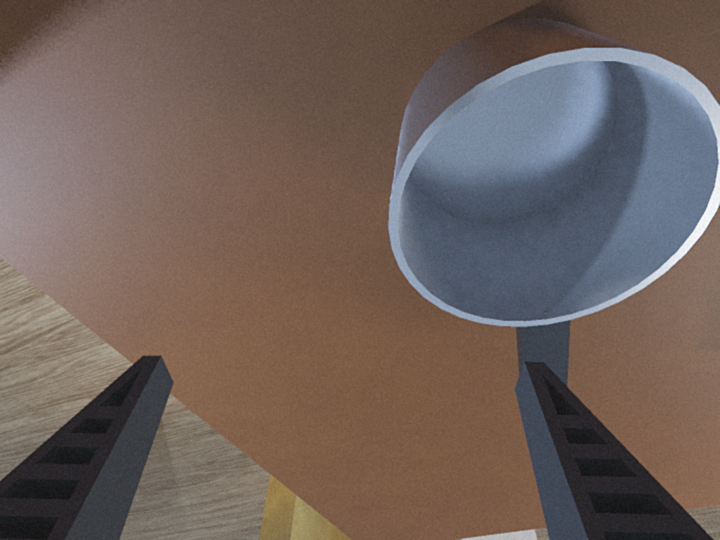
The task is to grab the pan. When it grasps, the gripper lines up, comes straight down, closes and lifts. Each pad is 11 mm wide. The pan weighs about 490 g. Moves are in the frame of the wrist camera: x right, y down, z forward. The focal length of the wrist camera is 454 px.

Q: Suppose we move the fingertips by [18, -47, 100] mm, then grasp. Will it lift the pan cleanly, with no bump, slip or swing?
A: No.
